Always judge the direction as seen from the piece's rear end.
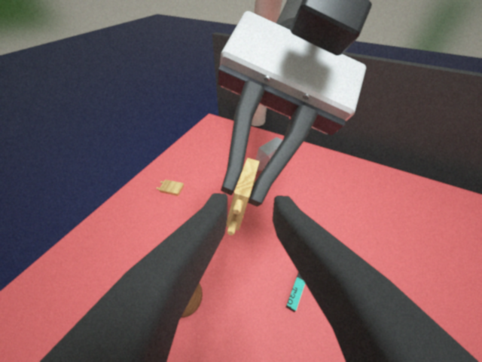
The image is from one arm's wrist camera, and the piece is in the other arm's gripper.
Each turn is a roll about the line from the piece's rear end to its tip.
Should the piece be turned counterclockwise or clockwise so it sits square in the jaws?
counterclockwise
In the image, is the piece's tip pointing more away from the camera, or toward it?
toward
